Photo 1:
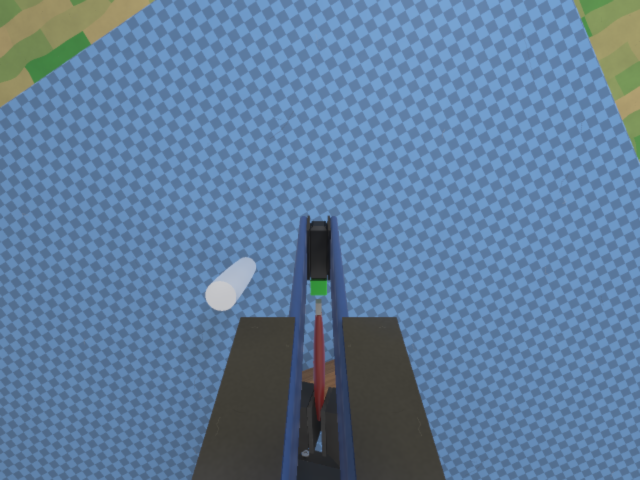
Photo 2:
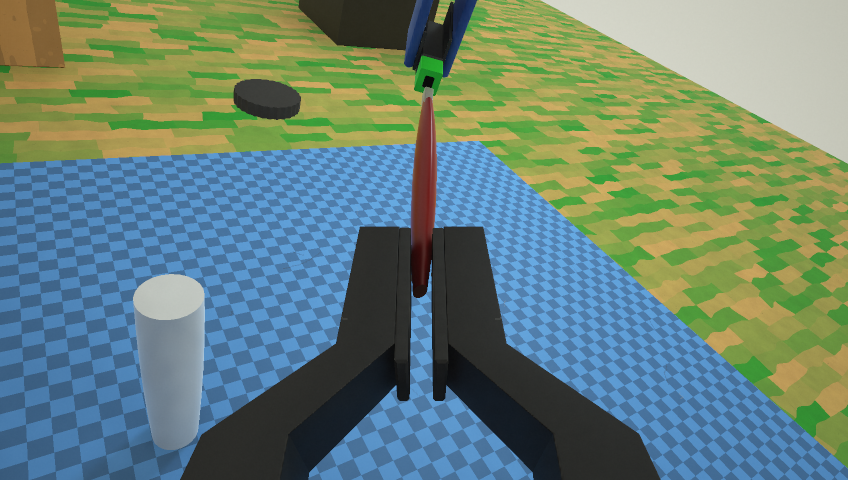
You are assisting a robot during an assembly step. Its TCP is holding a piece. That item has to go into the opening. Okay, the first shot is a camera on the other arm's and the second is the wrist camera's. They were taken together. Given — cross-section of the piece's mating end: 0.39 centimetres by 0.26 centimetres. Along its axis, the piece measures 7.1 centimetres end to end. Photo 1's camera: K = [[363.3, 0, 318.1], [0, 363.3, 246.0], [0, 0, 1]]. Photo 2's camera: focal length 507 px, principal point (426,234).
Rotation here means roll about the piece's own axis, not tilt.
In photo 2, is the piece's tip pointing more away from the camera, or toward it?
Away
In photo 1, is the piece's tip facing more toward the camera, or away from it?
Toward
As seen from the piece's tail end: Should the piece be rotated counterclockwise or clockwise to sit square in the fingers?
Counterclockwise
